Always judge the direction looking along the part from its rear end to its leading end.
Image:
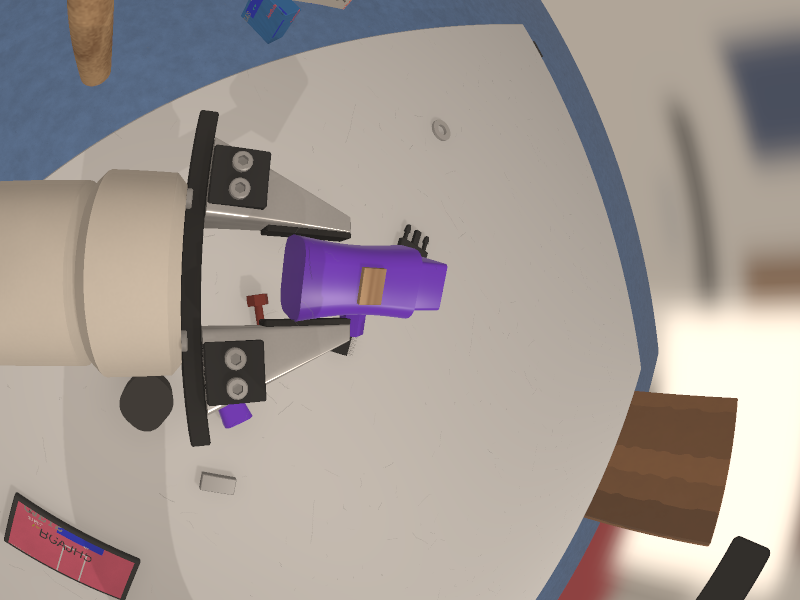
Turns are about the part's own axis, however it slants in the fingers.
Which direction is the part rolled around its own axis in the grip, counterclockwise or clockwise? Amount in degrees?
16° clockwise
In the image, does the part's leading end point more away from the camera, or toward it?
away
